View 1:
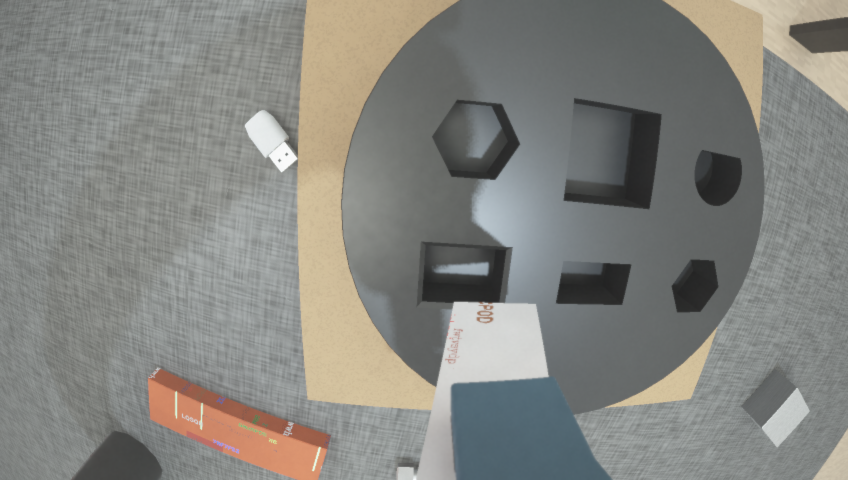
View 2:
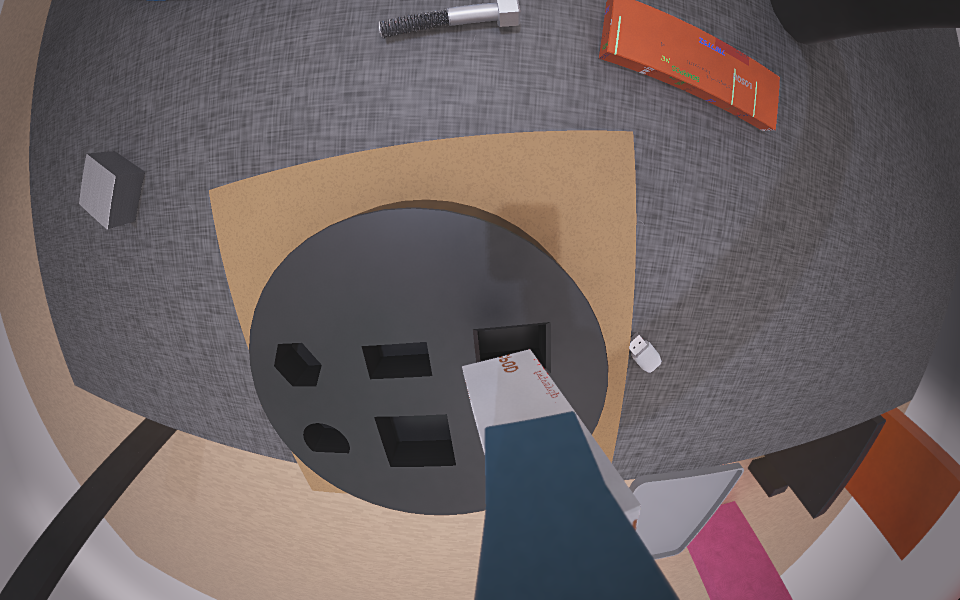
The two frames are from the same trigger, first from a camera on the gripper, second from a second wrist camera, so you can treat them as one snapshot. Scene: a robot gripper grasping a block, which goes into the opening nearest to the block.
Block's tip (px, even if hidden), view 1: x=493, y=326
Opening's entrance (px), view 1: x=464, y=278
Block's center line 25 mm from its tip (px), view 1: x=493, y=370
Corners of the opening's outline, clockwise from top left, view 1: x=425, y=246, x=507, y=251, x=499, y=307, x=421, y=303
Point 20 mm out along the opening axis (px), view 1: x=469, y=298
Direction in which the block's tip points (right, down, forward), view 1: [0.16, -0.31, 0.94]
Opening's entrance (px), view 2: x=513, y=352
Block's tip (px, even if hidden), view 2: x=500, y=378
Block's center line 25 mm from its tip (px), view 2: x=515, y=412
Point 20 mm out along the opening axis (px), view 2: x=518, y=374
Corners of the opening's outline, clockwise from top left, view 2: x=477, y=332, x=546, y=326, x=546, y=370, x=481, y=376
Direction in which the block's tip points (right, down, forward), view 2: [-0.15, -0.26, 0.95]
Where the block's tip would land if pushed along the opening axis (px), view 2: x=495, y=343
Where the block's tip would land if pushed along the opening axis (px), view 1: x=482, y=292

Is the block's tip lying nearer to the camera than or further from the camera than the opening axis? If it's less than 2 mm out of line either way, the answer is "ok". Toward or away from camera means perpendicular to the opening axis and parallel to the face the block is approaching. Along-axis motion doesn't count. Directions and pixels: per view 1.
Further

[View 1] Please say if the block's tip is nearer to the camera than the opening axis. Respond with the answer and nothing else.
No

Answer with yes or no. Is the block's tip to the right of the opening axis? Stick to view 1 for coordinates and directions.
Yes

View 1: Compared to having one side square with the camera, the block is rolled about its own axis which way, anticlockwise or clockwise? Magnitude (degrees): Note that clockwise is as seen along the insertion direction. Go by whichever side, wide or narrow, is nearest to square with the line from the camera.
Clockwise, 2°

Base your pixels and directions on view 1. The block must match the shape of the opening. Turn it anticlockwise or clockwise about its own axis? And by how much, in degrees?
Clockwise, 5°

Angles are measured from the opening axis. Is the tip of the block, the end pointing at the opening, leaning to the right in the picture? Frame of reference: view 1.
Yes
